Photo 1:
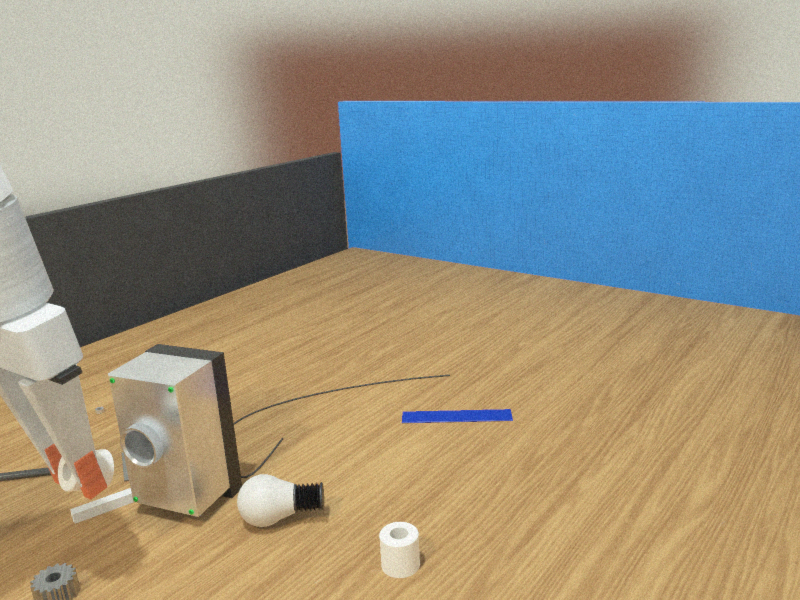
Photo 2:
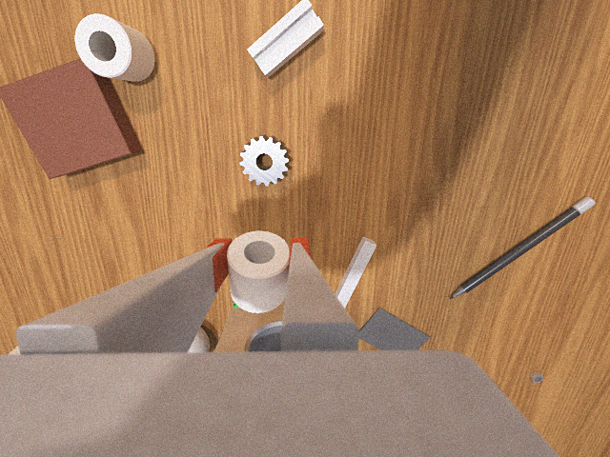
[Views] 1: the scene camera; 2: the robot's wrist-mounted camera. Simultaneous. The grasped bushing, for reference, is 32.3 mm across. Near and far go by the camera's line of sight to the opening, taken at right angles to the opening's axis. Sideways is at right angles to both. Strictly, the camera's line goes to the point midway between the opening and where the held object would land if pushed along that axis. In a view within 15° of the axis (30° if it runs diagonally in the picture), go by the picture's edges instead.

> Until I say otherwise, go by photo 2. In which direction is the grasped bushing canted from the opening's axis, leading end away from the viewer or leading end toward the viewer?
away
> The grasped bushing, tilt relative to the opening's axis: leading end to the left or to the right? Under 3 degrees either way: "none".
left
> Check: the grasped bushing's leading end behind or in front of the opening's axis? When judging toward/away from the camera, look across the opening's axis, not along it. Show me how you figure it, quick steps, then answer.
Photo 2: leading end at [258, 288], opening at [272, 340]
Photo 1: leading end at [103, 468], opening at [137, 448]
Let g be the gap along the axis, d the offset away from photo 2's camera, and s the offset to the right in photo 2
s ≈ 1.6 mm
In photo 2 it looks 29.6 mm out along the axis: 0.8 g + 0.6 d = 29.6
In photo 1 it looks -2.7 mm across the axis (down is positive): 0.94 d - 0.33 s = -2.7
Solving: g = 38.7 mm, d = -2.3 mm
Answer: in front
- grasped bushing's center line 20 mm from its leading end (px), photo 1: [80, 470]
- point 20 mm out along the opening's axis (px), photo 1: [121, 459]
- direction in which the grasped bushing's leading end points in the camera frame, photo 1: [0.63, 0.12, 0.77]
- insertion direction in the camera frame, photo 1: [0.37, -0.32, 0.87]
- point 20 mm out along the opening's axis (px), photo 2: [264, 314]
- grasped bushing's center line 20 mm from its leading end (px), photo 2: [259, 266]
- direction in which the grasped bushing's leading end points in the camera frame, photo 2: [-0.11, 0.70, 0.70]
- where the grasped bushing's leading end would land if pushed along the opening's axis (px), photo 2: [275, 341]
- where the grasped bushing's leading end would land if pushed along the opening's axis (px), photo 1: [135, 446]
